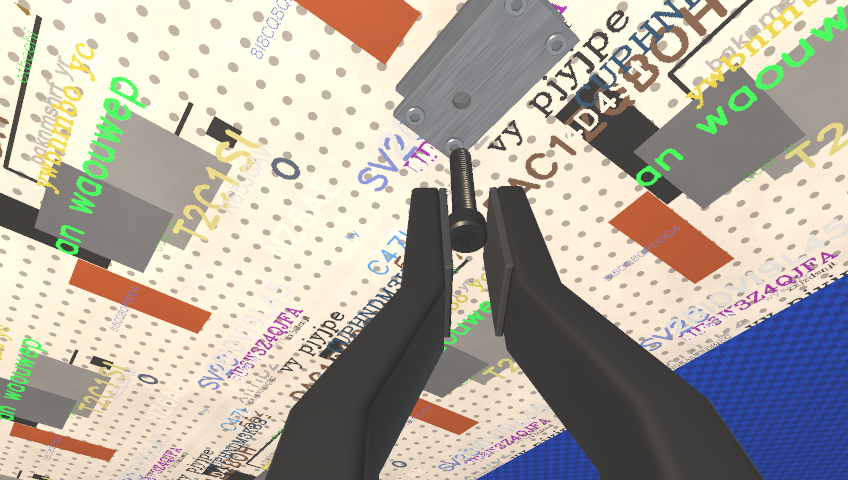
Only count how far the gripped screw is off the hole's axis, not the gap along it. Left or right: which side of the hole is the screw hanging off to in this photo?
left

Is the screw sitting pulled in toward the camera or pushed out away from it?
Pulled in toward the camera, 2.7 mm.

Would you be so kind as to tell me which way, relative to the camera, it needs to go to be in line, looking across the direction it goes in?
Away from the camera
